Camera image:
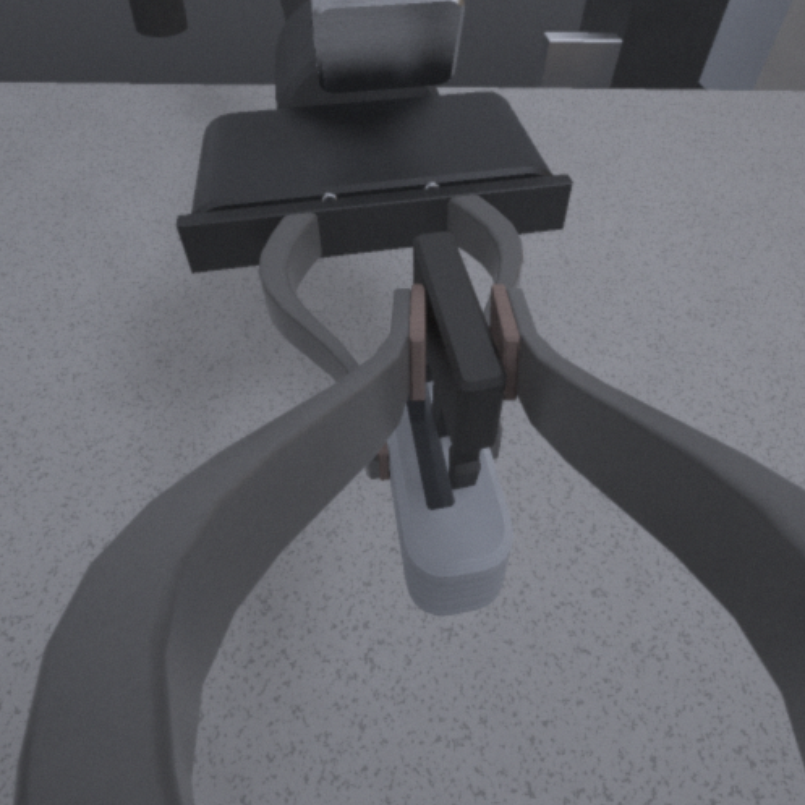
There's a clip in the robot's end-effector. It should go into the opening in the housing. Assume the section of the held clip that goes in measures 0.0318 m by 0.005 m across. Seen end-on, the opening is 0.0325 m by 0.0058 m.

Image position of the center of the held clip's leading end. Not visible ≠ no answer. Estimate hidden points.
(446, 424)

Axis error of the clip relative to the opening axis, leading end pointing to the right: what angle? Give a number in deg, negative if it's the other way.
-0.2

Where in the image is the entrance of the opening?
(426, 435)

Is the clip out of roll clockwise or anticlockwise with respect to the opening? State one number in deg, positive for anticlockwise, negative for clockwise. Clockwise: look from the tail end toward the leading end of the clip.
+1.8

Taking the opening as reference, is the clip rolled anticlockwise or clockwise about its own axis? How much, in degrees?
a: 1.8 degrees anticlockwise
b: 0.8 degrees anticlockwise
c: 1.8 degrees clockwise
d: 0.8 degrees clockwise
a

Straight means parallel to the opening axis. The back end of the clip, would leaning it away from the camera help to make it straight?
Yes

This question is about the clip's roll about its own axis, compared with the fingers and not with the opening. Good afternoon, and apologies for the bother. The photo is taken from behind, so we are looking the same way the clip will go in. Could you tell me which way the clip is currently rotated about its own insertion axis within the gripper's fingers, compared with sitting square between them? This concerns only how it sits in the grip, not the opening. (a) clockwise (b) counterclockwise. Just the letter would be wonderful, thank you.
b

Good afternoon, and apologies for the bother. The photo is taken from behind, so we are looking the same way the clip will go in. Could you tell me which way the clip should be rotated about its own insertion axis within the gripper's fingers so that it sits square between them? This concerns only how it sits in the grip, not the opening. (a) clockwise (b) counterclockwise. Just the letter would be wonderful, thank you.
a

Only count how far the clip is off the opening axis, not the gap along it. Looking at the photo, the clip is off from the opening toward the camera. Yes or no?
No

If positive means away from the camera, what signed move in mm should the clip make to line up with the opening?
-0.9 mm

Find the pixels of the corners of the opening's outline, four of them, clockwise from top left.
(401, 377), (425, 373), (456, 505), (427, 511)

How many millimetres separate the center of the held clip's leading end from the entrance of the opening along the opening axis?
3.6 mm

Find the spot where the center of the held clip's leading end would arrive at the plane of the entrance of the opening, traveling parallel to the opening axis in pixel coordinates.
(446, 433)
